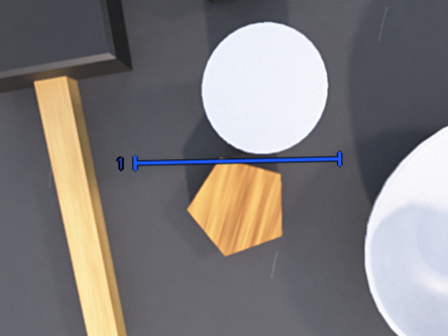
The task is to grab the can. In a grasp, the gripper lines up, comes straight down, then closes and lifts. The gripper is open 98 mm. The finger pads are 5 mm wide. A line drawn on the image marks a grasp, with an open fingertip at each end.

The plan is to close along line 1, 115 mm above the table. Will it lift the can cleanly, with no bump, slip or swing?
No
